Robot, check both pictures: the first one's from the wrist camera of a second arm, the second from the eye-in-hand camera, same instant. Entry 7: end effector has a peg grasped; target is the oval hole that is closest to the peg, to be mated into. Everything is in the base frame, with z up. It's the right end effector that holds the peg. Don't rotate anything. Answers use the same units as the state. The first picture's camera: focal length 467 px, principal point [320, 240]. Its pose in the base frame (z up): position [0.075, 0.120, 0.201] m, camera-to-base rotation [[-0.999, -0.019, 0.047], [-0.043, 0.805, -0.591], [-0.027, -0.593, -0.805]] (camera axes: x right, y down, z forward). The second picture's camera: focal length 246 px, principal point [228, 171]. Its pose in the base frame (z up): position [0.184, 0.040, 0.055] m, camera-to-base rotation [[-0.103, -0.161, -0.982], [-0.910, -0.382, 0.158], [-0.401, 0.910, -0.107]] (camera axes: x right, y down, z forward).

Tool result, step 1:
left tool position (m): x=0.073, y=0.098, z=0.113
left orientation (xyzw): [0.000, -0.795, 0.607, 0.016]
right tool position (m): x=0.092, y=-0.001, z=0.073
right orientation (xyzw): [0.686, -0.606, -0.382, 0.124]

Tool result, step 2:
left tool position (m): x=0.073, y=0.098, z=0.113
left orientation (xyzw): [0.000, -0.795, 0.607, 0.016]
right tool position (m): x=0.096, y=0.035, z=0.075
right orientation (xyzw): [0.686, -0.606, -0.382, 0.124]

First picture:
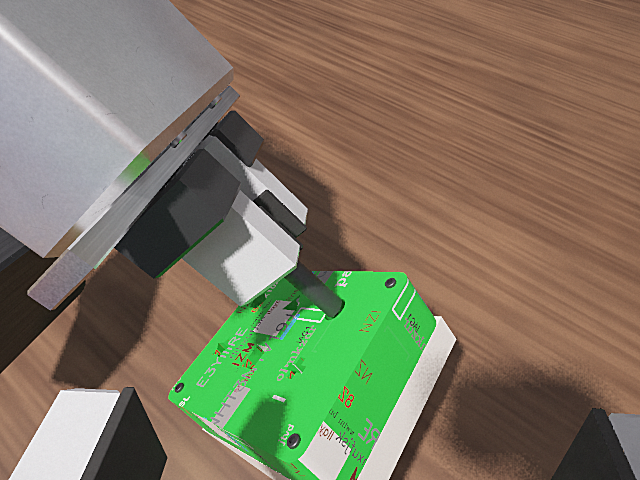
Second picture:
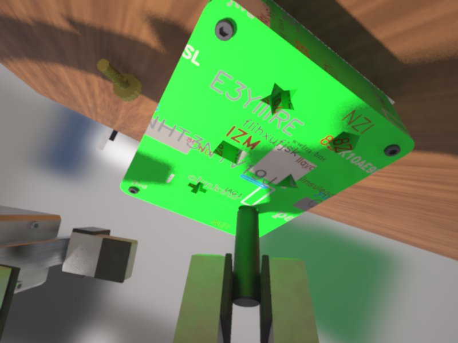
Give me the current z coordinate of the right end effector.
0.075

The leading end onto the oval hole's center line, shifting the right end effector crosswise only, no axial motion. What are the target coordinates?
x=0.096, y=0.035, z=0.075

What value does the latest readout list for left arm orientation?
[0.000, -0.795, 0.607, 0.016]
